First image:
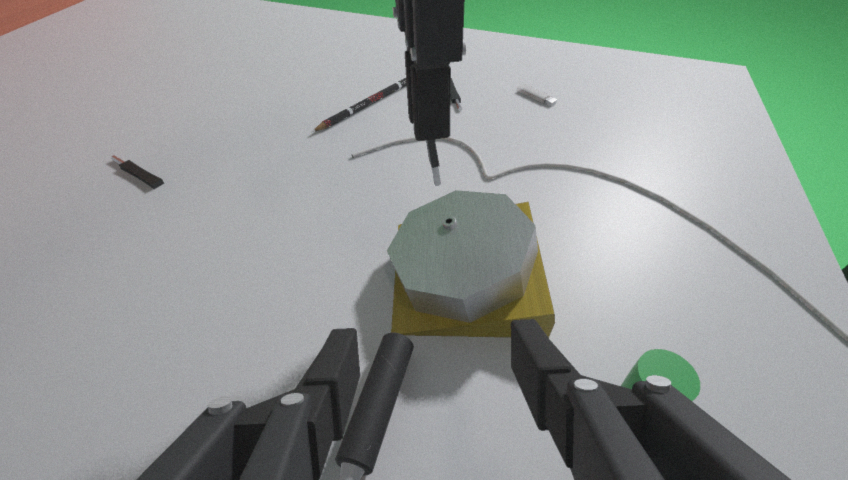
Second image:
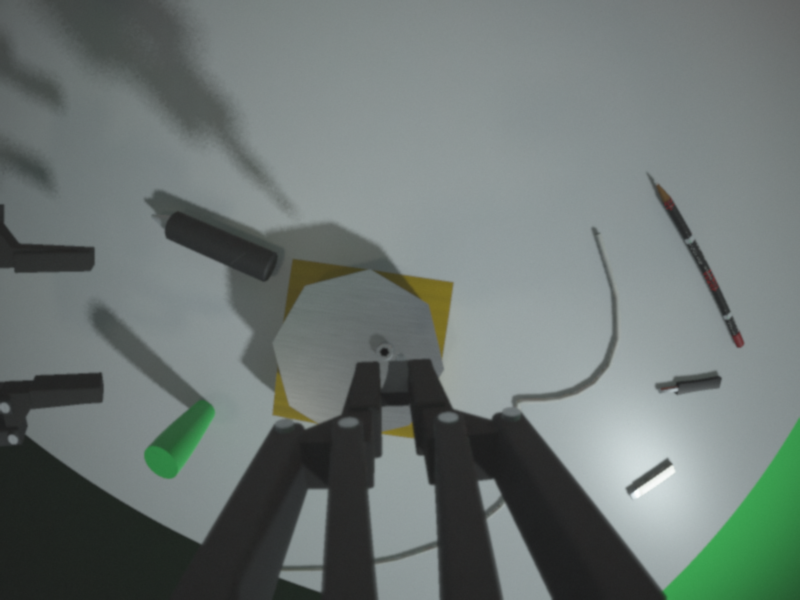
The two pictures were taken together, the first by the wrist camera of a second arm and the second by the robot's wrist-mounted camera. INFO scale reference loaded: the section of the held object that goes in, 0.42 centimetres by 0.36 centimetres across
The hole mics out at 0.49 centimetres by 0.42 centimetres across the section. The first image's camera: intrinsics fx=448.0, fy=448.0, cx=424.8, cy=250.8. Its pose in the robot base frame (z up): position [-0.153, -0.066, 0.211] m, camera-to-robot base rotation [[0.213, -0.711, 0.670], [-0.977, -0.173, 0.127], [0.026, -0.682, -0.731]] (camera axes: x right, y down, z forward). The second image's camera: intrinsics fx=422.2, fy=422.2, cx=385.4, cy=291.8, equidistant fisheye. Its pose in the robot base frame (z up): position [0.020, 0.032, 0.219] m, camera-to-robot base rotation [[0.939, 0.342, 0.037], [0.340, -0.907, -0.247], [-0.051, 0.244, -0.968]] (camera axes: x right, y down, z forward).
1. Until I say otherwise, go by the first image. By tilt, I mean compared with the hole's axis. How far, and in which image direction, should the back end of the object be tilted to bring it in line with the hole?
5° to the left
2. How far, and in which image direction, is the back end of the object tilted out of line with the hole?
5° to the right
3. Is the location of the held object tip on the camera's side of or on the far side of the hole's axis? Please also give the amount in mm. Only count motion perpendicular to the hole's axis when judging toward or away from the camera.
7.4 mm to the far side
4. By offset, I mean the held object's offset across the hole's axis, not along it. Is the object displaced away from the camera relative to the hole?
Yes
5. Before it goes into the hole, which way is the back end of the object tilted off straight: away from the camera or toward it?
The back end is tilted 3° toward the camera.
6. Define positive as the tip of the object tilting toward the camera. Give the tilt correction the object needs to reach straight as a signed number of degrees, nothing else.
3
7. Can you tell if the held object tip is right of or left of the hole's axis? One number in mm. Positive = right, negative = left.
-0.4
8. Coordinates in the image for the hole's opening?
(449, 221)
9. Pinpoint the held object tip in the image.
(437, 183)
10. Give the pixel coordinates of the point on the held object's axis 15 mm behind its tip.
(434, 162)
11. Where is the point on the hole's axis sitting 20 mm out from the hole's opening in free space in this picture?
(441, 195)
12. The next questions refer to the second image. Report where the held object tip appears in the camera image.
(401, 357)
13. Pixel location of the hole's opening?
(384, 352)
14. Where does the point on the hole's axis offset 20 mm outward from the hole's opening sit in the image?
(383, 357)
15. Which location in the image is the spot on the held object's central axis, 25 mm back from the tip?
(398, 372)
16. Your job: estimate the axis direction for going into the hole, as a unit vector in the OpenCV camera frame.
[0.01, 0.02, 1.00]
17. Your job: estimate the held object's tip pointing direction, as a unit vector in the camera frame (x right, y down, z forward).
[0.07, -0.07, 1.00]
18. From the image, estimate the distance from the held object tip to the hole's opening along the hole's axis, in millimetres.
22.5
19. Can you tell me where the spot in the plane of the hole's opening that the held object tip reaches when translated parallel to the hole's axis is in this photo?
(399, 351)
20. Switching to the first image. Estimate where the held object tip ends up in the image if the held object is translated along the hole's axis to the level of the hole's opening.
(446, 213)
